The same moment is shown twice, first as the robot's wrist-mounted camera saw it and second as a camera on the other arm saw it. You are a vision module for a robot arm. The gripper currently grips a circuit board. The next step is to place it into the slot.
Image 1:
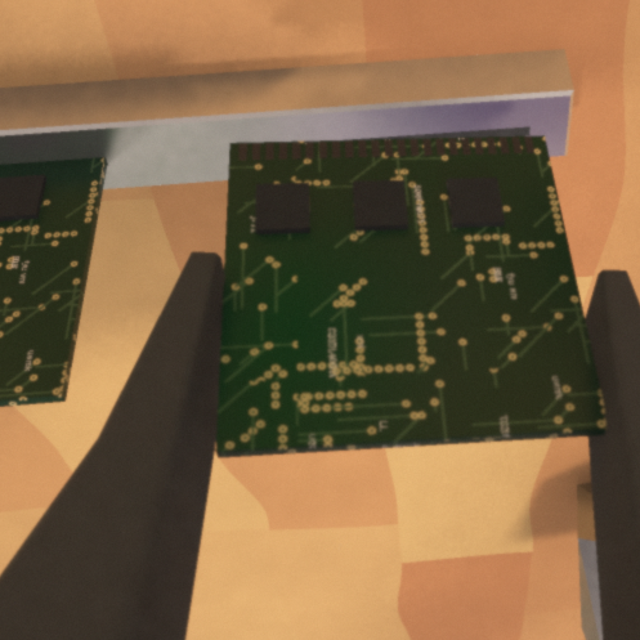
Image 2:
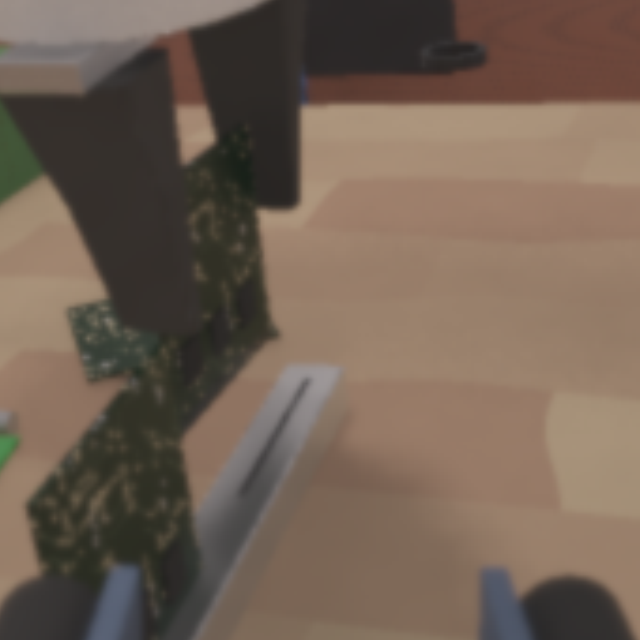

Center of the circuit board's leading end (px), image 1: (390, 142)
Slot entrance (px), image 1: (387, 141)
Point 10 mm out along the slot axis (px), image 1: (390, 183)
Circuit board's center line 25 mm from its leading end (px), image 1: (401, 266)
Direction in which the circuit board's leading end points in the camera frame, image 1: [-0.10, -0.82, 0.56]
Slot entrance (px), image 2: (276, 432)
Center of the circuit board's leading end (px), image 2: (227, 383)
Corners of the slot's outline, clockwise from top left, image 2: (304, 378), (312, 378), (245, 495), (236, 494)
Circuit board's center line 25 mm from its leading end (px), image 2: (213, 282)
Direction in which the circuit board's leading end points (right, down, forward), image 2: [0.10, 0.93, 0.35]
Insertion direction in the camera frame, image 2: [0.11, 0.93, 0.36]
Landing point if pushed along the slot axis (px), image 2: (234, 428)
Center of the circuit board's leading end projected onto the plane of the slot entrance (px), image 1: (387, 93)

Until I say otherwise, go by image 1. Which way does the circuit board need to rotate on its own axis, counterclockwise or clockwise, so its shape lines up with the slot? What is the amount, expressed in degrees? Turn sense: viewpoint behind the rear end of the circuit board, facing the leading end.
5 deg counterclockwise

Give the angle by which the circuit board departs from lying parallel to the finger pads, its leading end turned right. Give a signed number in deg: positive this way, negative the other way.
-6

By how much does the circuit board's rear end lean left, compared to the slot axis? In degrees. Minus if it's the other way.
-1

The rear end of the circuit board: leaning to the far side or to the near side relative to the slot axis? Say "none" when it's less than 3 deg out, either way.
none

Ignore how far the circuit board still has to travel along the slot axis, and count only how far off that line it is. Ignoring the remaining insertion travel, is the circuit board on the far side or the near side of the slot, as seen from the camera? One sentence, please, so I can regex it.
It is on the near side.

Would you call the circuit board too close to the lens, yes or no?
Yes

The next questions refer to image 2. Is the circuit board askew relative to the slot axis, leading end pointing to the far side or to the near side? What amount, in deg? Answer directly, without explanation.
1 deg to the near side

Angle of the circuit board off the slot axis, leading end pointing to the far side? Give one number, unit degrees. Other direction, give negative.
-1
